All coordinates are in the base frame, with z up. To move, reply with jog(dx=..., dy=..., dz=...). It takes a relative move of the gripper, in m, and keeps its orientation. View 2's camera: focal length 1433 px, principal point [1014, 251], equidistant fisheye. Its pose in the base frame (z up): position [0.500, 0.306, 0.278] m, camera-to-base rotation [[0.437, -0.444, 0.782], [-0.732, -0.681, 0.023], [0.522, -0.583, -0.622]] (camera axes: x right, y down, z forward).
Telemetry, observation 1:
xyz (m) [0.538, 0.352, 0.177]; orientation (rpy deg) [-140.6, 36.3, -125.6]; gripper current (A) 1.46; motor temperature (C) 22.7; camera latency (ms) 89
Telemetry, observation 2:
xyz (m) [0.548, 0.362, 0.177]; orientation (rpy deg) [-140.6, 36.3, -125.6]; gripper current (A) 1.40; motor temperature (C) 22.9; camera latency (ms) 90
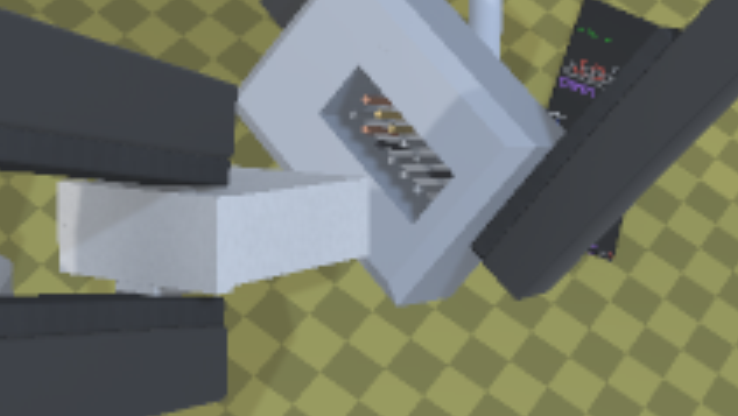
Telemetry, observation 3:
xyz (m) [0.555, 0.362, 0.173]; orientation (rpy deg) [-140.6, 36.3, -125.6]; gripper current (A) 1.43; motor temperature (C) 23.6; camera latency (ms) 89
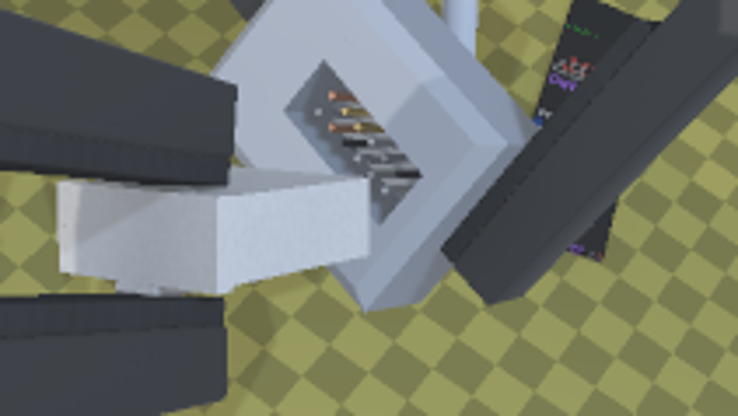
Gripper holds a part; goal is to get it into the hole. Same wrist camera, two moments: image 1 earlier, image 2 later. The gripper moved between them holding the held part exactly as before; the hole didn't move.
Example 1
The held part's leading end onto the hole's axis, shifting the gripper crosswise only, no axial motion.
jog(dx=0.002, dy=0.007, dz=0.003)
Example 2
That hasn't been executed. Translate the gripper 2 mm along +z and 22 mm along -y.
jog(dx=0.000, dy=-0.022, dz=0.002)
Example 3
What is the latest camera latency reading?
89 ms
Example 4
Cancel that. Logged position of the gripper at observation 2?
[0.548, 0.362, 0.177]
